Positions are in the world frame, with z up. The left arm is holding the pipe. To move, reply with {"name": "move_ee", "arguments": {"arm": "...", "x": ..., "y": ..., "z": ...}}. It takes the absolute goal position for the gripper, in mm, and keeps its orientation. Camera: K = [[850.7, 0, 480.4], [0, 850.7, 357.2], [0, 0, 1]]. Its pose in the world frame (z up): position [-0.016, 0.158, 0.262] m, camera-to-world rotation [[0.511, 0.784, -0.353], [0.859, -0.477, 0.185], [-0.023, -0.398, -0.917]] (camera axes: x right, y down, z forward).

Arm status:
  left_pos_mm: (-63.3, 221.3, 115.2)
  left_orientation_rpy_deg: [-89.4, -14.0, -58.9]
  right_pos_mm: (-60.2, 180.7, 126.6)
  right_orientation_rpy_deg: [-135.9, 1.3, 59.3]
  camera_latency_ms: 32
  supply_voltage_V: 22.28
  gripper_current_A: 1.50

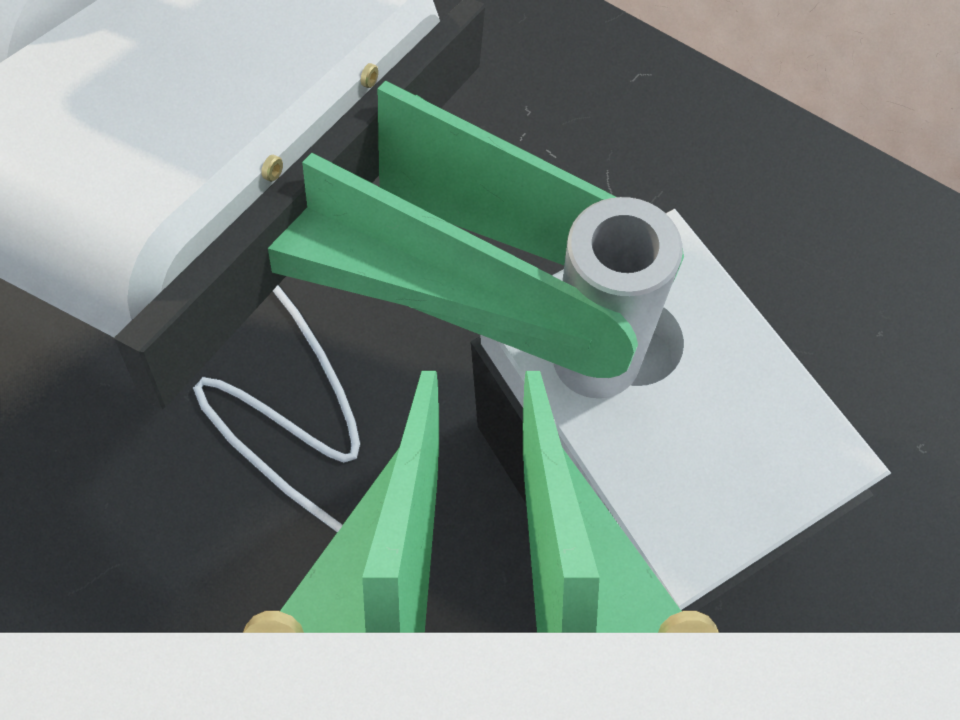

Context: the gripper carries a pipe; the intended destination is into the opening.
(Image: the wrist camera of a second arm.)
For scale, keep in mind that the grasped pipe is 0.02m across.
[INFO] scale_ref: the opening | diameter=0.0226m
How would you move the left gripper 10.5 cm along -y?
{"name": "move_ee", "arguments": {"arm": "left", "x": -63.3, "y": 116.3, "z": 115.2}}
